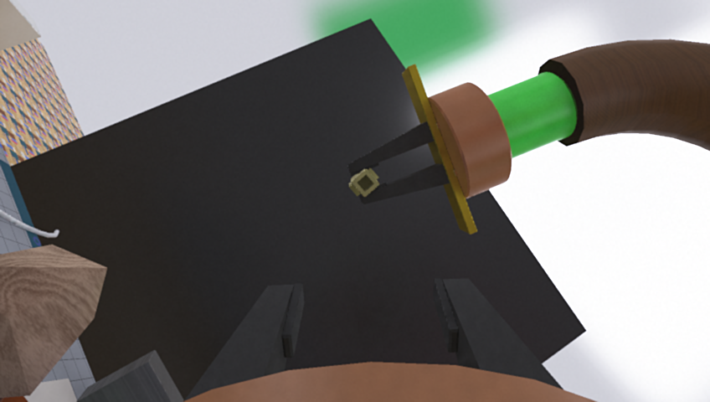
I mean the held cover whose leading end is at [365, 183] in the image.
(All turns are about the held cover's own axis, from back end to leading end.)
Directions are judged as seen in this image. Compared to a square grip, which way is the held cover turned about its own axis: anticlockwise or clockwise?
Anticlockwise

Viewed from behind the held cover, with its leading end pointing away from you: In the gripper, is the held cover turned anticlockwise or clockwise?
Clockwise

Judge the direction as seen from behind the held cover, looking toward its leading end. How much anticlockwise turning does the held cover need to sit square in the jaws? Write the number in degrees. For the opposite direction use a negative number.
19

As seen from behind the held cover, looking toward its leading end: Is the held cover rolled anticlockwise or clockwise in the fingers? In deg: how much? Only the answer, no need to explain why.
Clockwise, 19°
